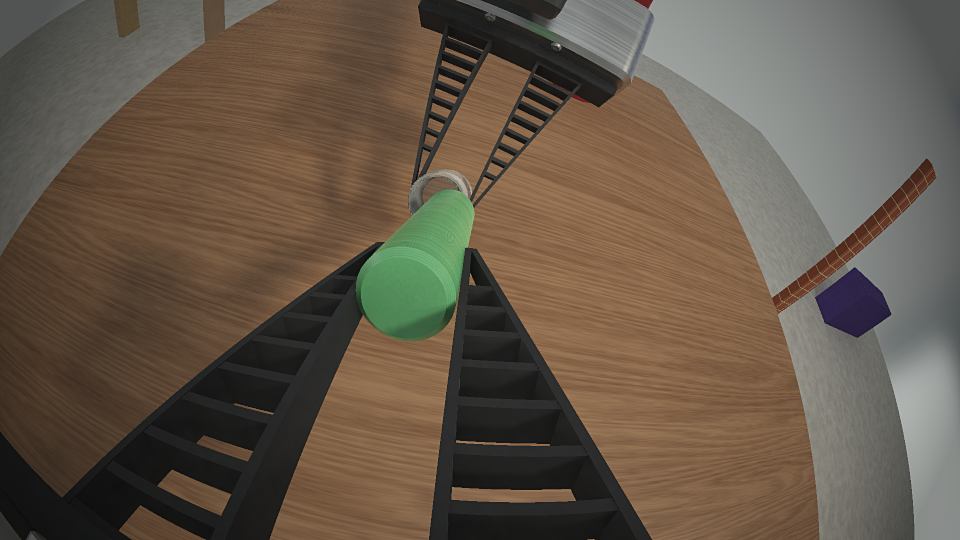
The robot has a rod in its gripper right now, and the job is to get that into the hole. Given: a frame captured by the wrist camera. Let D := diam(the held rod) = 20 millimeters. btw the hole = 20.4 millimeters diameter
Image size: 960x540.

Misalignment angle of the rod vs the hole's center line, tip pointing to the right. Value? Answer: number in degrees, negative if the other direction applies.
1

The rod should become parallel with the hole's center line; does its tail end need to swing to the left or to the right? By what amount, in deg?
Right, 1 degree

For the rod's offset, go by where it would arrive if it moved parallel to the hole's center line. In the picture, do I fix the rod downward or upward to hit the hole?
Fix it upward in the picture.

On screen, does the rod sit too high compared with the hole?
No

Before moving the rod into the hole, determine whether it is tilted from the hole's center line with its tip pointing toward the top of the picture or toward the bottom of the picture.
Up

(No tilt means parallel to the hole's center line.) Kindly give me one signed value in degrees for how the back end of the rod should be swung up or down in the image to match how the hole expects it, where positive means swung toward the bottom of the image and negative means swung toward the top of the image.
-5°
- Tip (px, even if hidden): (450, 213)
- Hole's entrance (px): (436, 201)
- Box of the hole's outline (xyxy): [412, 176, 460, 225]
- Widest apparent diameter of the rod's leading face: 41 px
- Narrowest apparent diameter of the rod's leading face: 39 px
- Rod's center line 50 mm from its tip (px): (431, 246)
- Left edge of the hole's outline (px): (412, 201)
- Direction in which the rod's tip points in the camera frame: [0.03, -0.34, 0.94]
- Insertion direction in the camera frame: [0.00, -0.26, 0.97]
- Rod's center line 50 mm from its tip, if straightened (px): (435, 232)
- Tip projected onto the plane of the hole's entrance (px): (450, 212)
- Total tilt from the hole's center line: 5 degrees
